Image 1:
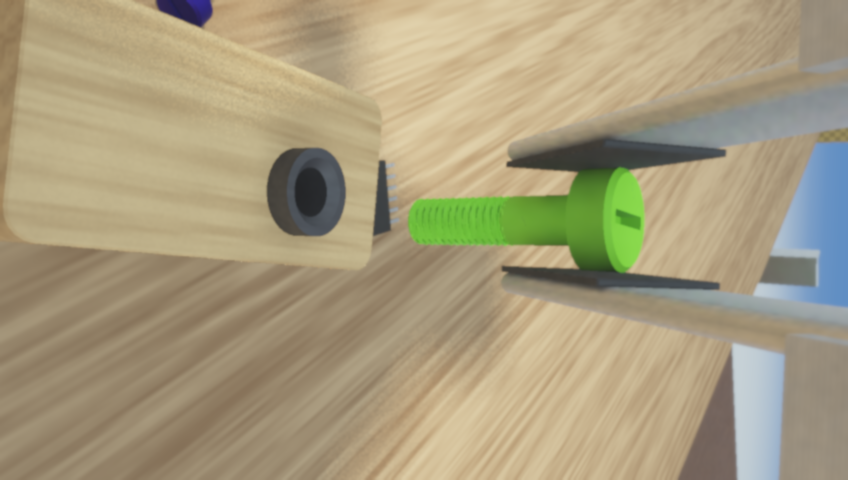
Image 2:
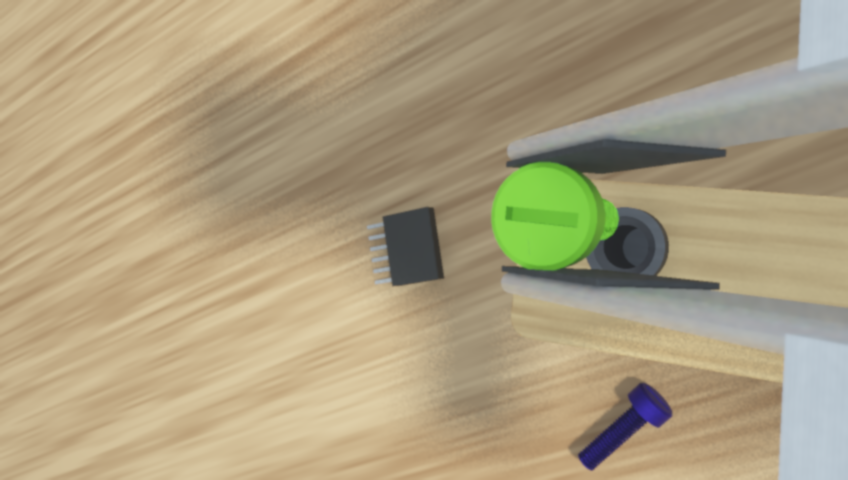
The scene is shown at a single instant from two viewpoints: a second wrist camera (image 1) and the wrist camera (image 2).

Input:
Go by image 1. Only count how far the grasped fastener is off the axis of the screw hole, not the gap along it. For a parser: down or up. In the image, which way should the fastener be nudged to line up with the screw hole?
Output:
up

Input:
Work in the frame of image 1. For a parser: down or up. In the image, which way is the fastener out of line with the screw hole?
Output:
down

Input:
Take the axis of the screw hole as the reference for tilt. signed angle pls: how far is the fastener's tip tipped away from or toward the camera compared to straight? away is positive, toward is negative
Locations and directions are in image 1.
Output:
+2°

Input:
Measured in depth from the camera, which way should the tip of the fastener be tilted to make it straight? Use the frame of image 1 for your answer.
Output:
Toward the camera
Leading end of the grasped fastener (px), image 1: (420, 221)
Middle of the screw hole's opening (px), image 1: (317, 192)
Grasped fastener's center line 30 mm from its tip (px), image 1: (585, 220)
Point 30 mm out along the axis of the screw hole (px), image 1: (455, 193)
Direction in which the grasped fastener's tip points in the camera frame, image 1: [-0.82, -0.01, 0.57]
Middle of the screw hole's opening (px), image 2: (623, 246)
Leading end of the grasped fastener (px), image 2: (597, 218)
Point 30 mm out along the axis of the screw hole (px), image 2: (586, 245)
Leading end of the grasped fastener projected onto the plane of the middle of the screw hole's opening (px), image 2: (624, 223)
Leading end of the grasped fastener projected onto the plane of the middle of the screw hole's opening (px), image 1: (316, 218)
